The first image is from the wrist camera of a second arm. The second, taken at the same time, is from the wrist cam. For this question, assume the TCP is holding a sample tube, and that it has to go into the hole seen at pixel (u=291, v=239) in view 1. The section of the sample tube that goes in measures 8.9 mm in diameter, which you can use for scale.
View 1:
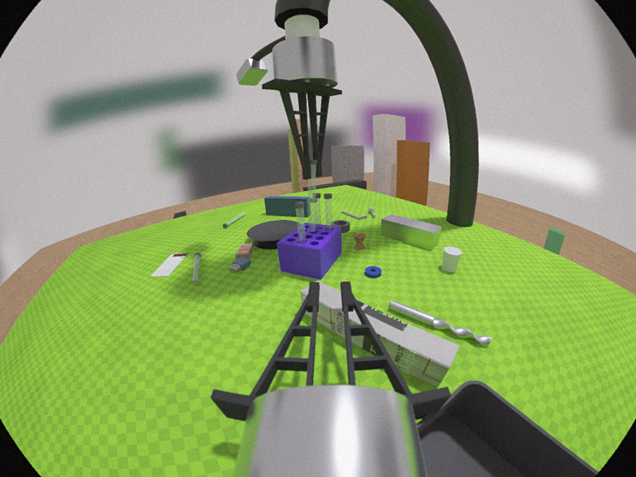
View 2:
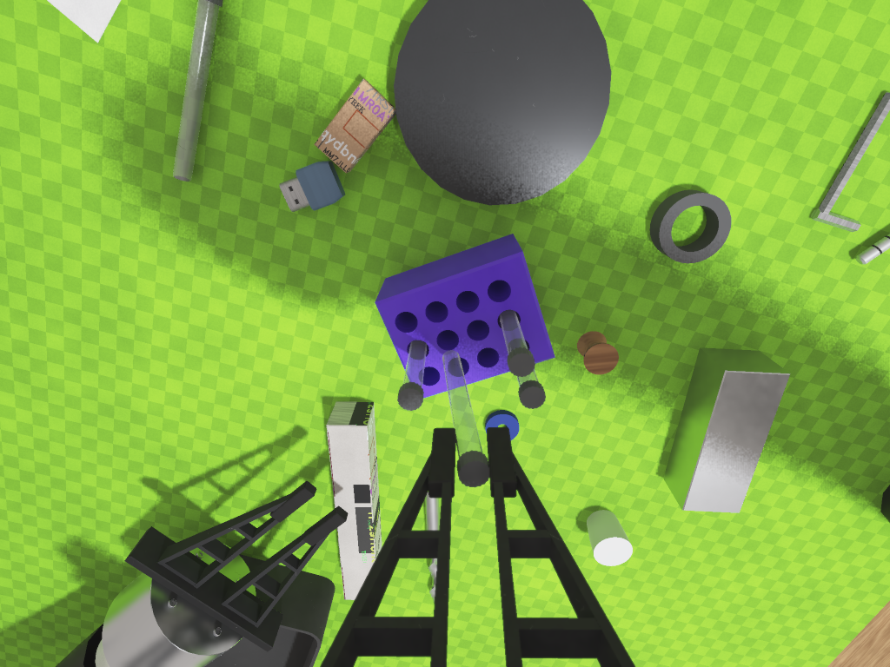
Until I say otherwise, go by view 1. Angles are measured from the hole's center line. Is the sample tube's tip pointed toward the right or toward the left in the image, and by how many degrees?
Toward the left, 4°
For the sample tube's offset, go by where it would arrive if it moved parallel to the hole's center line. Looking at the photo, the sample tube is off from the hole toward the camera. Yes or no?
No
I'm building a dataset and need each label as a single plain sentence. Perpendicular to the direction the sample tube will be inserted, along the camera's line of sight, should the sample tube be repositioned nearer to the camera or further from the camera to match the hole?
It should be repositioned nearer to the camera.
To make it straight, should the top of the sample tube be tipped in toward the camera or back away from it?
It should be tipped 3 degrees in toward the camera.
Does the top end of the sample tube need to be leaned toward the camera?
Yes
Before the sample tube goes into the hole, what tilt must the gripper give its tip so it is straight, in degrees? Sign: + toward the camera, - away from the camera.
-3°
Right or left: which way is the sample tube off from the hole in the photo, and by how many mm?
Right, 28 mm
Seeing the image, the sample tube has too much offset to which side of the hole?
The right
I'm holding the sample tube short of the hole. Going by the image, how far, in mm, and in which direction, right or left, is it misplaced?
28 mm, right
